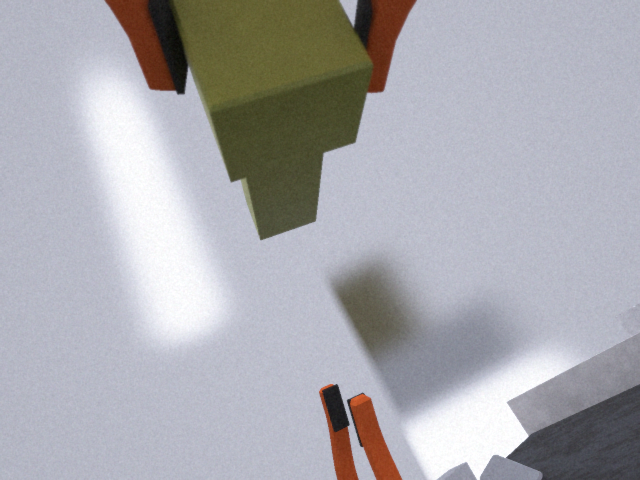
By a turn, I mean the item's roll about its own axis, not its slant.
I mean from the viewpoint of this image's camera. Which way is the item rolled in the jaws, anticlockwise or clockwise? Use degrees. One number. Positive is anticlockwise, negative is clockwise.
20
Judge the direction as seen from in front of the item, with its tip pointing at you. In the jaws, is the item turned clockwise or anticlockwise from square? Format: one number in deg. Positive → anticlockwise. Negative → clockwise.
-20
